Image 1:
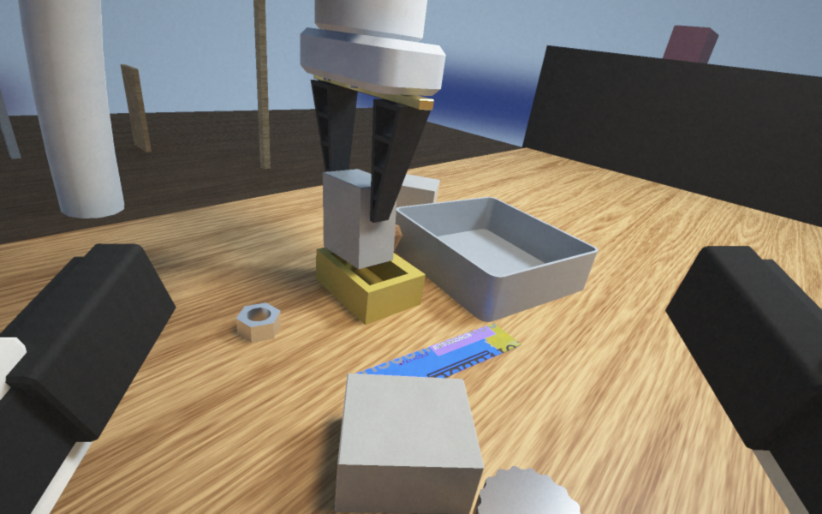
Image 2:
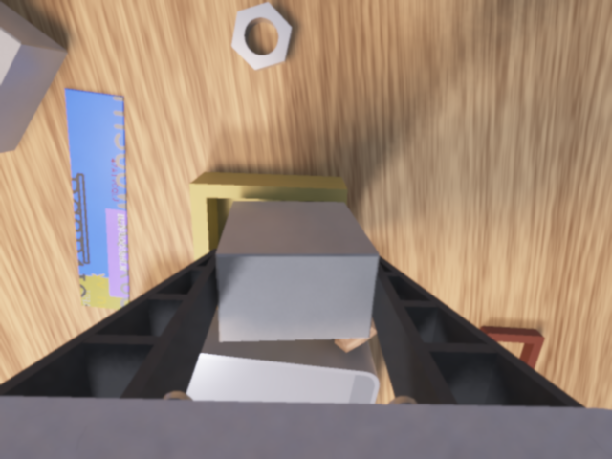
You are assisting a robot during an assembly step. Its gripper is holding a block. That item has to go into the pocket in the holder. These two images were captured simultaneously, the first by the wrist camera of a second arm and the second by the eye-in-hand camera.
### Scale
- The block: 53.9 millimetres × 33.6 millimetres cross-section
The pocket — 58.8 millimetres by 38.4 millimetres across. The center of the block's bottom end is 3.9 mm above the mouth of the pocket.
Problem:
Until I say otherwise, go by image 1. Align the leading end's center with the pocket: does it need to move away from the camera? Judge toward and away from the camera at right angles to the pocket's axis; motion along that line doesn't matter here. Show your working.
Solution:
Image 1: leading end at [357, 253], pocket at [368, 263]
Image 2: leading end at [288, 233], pocket at [265, 235]
Let g be the gap along the axis, d the offset away from image 1's camera, and s the offset to the right in image 1
s ≈ -9.7 mm
In image 1 it looks 7.2 mm out along the axis: 0.88 g + 0.48 d + 0.01 s = 7.2
In image 2 it looks 11.1 mm across the axis (right is positive): 0.92 d - 0.39 s = 11.1
Solving: g = 4.0 mm, d = 8.0 mm
So: No

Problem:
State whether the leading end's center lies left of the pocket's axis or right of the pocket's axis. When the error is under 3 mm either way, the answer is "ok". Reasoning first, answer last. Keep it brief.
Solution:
Leading end at [357, 253], pocket at [368, 263]
Gap along the axis ≈ 3.9 mm
Pushed straight in, it lands at [357, 257]
Its miss has a component of 11.7 px left
Scale that way ≈ 1.21 px/mm
Offset = 11.7 / 1.21 = 9.7 mm
So: Left

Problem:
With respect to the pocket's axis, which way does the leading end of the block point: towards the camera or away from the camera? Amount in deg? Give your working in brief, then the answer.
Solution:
If it were straight, the block would be seen about 63° from end-on
It's seen about 67° from end-on
Its tail end leans 67 - 63 = 4° away from the camera, so its leading end points towards the camera
So: 4° towards

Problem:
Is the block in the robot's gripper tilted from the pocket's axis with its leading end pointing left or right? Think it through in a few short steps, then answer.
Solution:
Leading end at [357, 253]
50 mm back along its center line: [358, 195]
If it were straight, that would be at [361, 196]
The difference has a component of 3.1 px left
At about 1.28 px/mm, that's 3.1 / 1.28 = 2.4 mm
Its tail end leans asin(2.4 / 50) = 3° that way, so its leading end points right
So: Right

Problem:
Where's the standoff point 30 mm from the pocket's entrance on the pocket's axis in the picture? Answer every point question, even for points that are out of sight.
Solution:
[371, 230]

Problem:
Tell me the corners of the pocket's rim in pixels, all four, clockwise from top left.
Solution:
[329, 253], [367, 244], [408, 273], [369, 285]

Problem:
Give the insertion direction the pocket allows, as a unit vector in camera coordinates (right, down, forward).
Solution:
[-0.12, 0.88, 0.45]

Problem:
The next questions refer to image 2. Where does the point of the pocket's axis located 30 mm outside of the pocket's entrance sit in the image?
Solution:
[258, 259]

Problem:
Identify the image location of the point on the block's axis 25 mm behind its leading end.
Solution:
[291, 253]

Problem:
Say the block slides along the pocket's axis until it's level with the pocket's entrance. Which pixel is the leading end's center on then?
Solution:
[288, 230]

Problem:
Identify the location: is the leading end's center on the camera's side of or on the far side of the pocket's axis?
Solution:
Camera's side
